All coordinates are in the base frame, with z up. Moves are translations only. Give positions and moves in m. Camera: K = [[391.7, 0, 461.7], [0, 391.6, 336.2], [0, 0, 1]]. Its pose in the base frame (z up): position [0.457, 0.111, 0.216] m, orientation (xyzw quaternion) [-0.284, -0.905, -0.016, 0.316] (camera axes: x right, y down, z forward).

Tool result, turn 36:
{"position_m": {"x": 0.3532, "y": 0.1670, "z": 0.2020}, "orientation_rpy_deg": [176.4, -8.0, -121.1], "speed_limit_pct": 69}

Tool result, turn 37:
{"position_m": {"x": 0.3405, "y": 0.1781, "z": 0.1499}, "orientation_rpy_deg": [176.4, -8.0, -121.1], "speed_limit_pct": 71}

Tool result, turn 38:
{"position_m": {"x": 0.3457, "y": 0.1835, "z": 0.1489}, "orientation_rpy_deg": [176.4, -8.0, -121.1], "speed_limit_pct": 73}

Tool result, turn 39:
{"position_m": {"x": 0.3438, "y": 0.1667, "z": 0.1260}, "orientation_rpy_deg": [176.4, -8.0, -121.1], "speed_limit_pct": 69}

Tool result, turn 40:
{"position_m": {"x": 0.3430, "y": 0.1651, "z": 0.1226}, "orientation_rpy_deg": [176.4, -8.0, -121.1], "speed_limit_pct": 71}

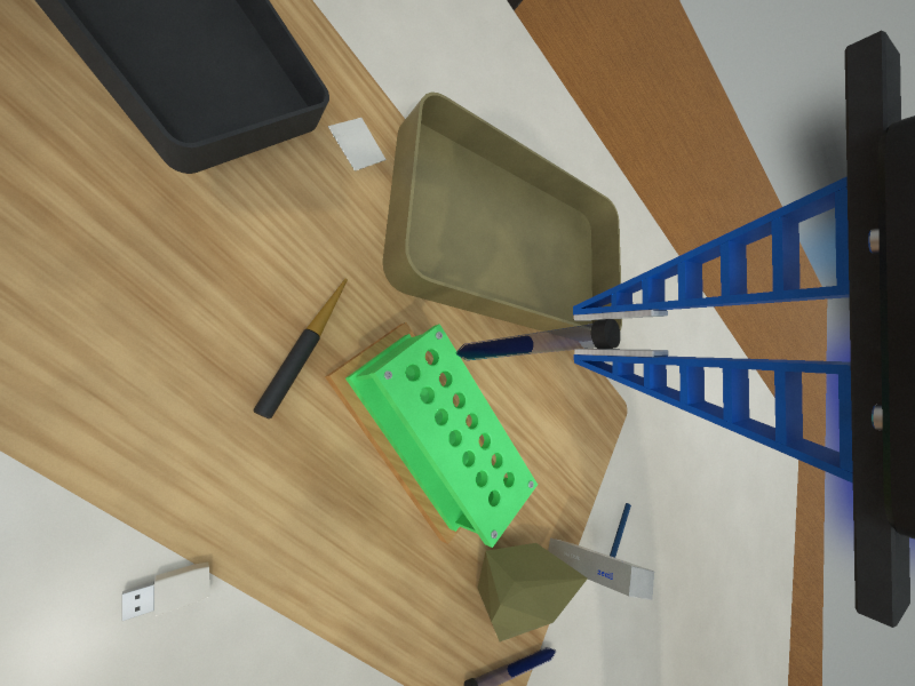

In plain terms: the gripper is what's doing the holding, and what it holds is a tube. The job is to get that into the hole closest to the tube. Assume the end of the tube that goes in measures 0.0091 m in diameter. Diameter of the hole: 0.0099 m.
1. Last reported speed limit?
71%
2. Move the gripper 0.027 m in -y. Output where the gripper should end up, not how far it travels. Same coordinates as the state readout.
{"x": 0.3430, "y": 0.1381, "z": 0.1226}
